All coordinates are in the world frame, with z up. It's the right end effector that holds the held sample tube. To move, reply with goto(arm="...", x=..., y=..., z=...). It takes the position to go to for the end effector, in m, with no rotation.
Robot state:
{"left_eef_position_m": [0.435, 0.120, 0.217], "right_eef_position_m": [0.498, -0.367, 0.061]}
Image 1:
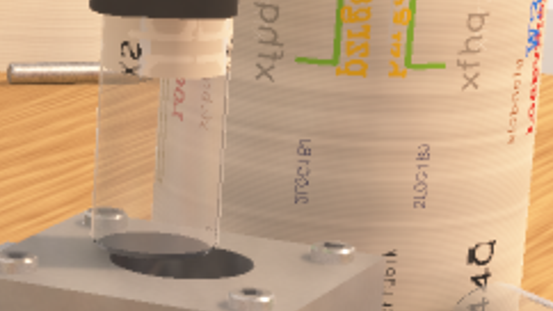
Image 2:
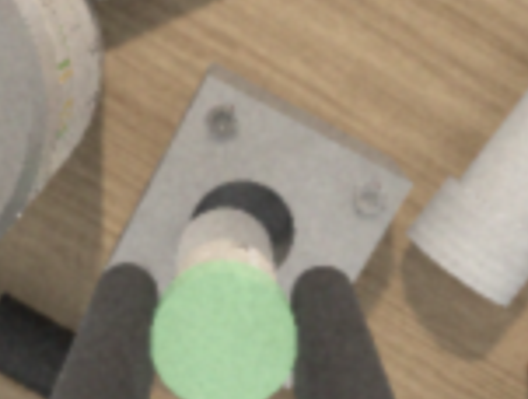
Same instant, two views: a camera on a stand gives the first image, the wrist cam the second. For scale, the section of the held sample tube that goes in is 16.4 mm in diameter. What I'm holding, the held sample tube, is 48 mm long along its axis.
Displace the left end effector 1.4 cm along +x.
goto(arm="left", x=0.449, y=0.120, z=0.217)
